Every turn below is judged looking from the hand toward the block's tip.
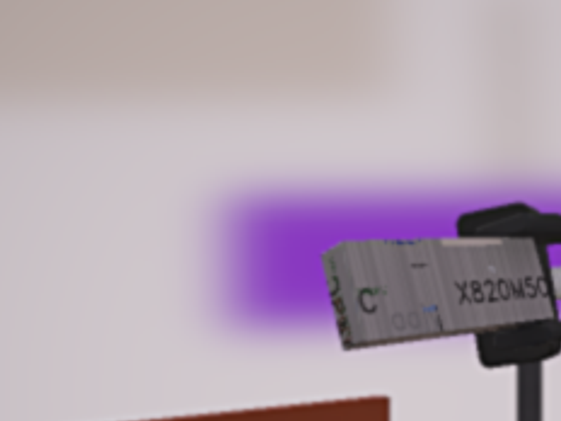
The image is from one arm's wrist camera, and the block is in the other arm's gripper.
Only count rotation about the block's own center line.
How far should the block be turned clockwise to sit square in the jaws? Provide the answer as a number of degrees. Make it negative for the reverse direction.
-7
